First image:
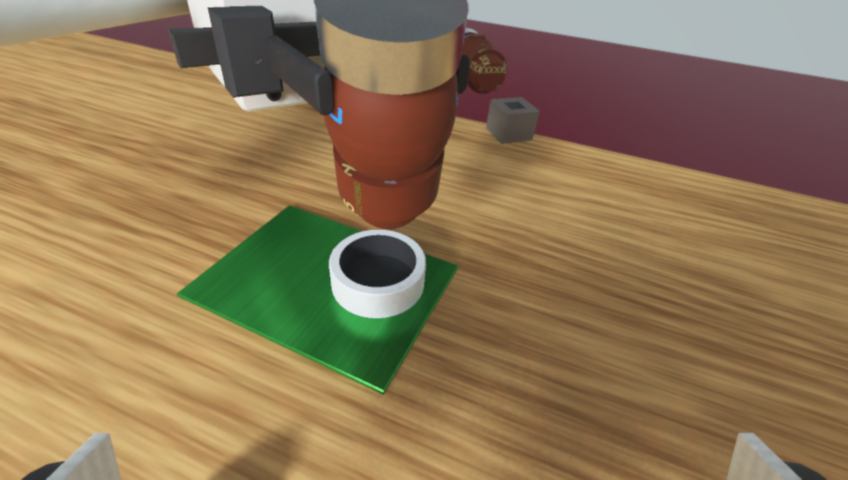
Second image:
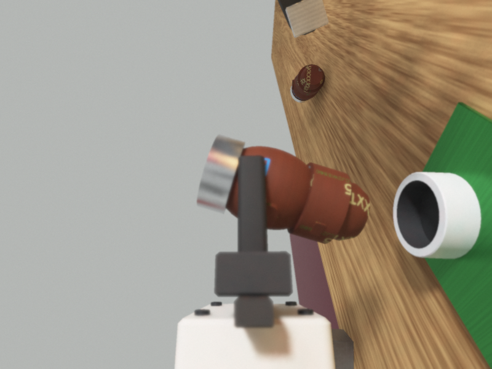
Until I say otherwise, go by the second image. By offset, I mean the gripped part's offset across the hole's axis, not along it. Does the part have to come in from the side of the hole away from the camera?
Yes
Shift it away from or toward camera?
Toward
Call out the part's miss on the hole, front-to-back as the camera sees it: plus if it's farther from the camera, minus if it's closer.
+4.0 mm
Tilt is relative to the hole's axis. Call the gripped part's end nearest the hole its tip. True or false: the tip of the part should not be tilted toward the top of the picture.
False
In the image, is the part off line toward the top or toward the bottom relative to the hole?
Toward the bottom
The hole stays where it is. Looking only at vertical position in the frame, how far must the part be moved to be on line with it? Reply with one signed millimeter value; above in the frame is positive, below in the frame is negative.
+1.5 mm
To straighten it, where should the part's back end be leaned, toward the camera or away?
It should be leaned away from the camera.
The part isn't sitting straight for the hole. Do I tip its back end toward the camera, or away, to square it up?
Away
